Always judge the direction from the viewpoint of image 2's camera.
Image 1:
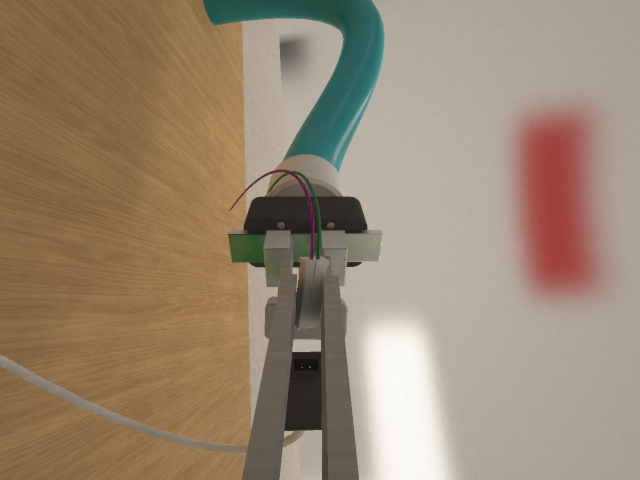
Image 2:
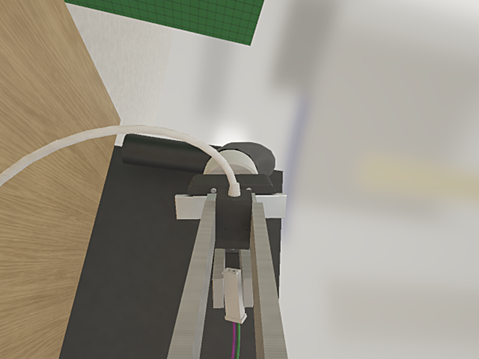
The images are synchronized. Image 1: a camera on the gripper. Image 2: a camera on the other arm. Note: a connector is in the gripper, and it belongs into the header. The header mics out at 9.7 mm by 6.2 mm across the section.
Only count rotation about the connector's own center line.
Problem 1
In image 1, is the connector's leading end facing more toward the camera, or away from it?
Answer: away

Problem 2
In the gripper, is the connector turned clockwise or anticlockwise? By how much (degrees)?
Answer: clockwise, 28.0°

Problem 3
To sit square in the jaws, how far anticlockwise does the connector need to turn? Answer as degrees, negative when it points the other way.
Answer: 28.0
